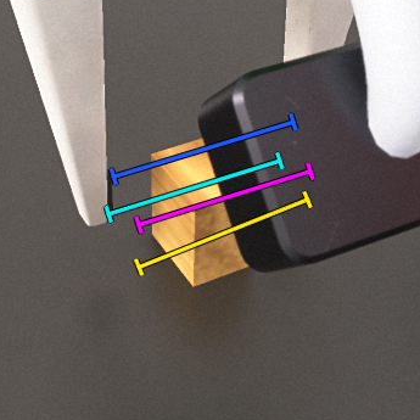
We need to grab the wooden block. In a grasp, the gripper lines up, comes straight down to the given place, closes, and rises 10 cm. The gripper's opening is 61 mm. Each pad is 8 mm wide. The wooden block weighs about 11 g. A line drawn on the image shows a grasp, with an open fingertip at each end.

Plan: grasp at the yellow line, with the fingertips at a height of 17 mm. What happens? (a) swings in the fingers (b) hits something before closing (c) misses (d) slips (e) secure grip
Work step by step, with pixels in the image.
Open fingertips: (138, 267) and (307, 199)
Way in: clear.
The fingers overlap it by 16 mm from their tips.
Width at the pads: 19 mm
Once gripped, the pads press on it head-on.
Weight: about 11 g
Center of mass: (201, 210), 13 mm horizontally from the middle of where it's gripped
The pads can hold that.
Answer: e
